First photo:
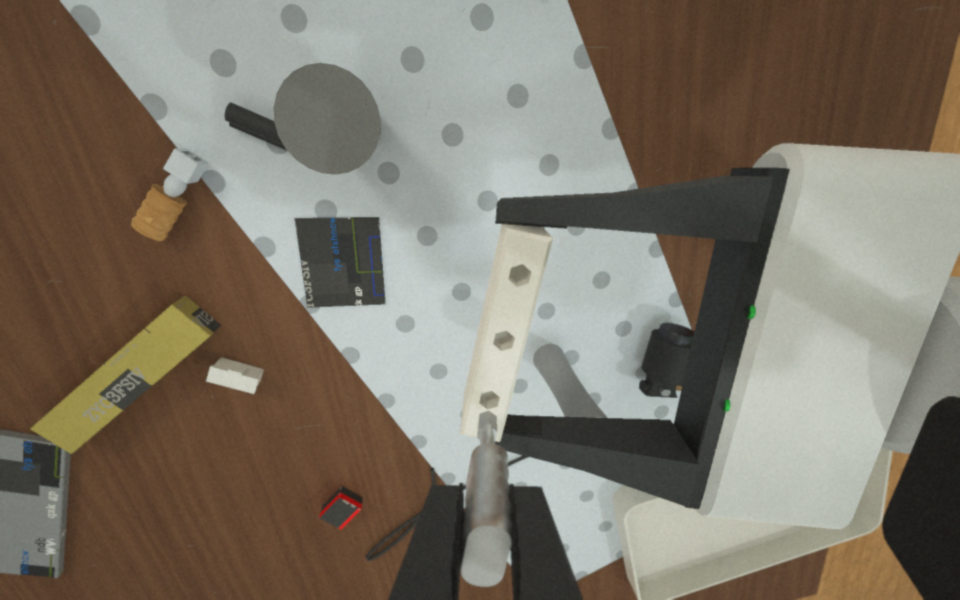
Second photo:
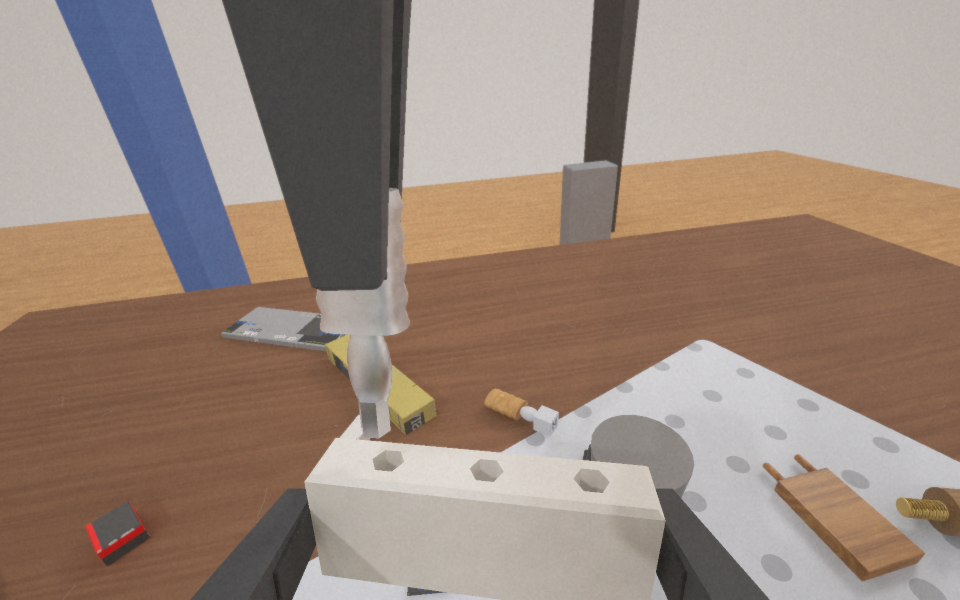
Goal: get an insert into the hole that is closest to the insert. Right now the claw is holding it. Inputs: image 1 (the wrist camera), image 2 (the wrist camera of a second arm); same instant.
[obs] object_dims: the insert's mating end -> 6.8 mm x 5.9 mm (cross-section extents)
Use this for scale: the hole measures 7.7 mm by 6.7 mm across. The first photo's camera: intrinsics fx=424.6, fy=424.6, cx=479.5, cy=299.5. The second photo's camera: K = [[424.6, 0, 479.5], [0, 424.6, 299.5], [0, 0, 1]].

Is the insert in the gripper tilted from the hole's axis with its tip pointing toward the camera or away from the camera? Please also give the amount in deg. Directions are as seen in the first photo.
0°
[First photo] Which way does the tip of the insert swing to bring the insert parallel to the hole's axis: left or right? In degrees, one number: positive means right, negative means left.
0
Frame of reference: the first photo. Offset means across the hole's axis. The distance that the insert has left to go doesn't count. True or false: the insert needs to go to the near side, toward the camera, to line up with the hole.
True
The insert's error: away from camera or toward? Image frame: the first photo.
Away from the camera.
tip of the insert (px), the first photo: [487, 418]
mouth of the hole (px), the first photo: [489, 400]
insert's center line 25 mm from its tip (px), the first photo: [486, 469]
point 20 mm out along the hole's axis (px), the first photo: [489, 434]
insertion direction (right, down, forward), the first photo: [0.02, -0.30, 0.95]
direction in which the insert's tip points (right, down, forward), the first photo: [0.02, -0.29, 0.96]
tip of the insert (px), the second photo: [375, 430]
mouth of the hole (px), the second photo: [388, 460]
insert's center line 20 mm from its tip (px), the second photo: [368, 350]
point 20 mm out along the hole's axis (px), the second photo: [380, 385]
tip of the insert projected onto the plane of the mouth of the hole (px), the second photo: [379, 458]
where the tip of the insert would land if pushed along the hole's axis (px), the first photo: [487, 405]
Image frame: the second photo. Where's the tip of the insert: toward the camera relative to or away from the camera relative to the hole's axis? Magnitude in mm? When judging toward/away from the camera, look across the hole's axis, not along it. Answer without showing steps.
1.2 mm away
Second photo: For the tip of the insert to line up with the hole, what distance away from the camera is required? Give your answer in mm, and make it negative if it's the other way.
-1.2
